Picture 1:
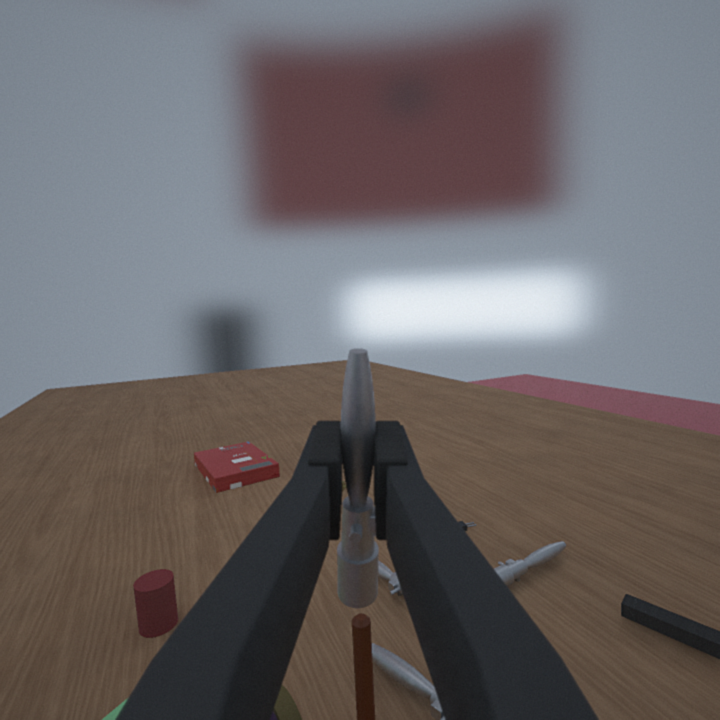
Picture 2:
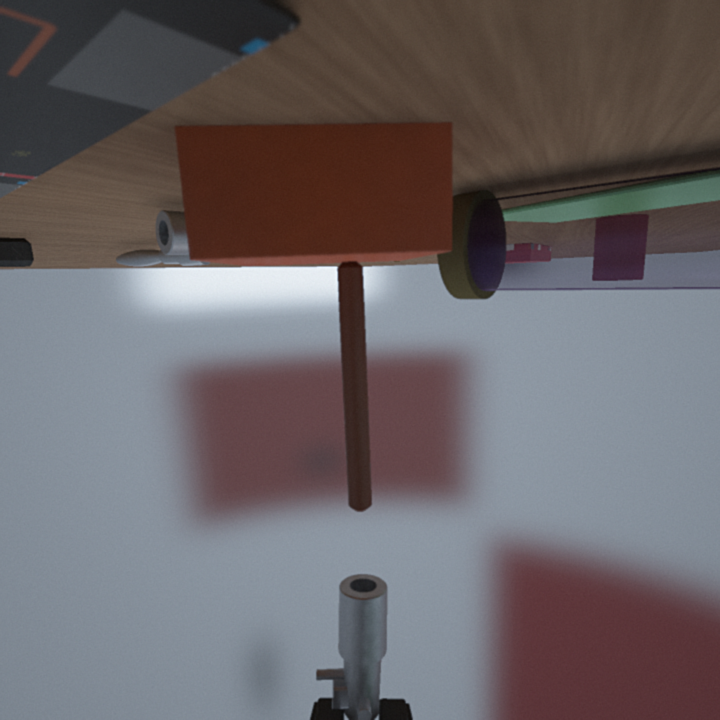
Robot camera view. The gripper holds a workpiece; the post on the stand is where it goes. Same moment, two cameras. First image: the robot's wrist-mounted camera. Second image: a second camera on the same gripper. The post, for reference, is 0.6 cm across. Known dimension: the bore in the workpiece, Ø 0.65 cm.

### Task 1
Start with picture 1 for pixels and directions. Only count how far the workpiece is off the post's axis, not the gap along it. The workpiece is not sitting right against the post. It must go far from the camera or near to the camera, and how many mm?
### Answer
Far from the camera, by 9.2 mm.
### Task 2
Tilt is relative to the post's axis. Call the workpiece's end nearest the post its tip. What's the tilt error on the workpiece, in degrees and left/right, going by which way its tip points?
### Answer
2.5° left
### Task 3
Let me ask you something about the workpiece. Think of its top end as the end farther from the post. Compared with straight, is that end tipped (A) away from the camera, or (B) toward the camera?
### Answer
B
